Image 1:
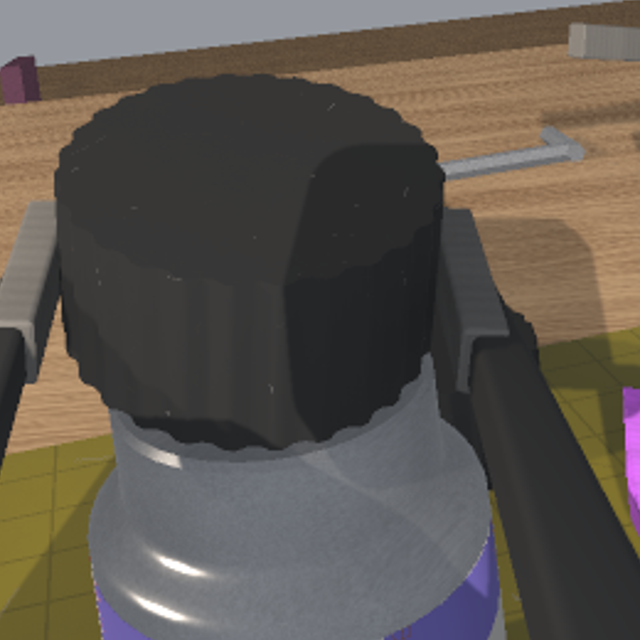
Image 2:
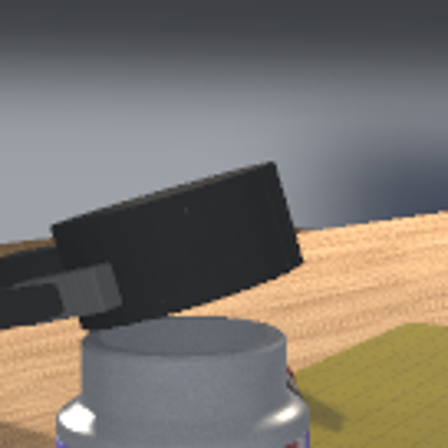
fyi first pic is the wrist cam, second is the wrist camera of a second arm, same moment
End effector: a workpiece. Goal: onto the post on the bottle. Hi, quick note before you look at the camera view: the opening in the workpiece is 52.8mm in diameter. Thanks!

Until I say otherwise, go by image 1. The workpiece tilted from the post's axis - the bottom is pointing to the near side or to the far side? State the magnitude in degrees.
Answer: 16° to the far side
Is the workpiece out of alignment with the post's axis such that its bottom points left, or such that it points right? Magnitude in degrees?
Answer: 7° left
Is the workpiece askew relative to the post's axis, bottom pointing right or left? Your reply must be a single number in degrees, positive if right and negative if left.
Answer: -7
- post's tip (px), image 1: (269, 371)
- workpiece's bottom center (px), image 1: (247, 308)
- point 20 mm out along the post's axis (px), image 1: (253, 248)
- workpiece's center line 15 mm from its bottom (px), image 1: (248, 226)
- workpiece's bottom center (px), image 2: (194, 293)
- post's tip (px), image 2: (185, 334)
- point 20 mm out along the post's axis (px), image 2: (185, 255)
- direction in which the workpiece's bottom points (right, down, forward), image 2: [0.27, 0.96, 0.09]
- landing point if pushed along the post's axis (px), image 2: (194, 333)
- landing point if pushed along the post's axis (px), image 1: (256, 369)
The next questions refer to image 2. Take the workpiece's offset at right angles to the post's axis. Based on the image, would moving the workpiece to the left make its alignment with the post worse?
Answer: No
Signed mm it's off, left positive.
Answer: -2.2 mm
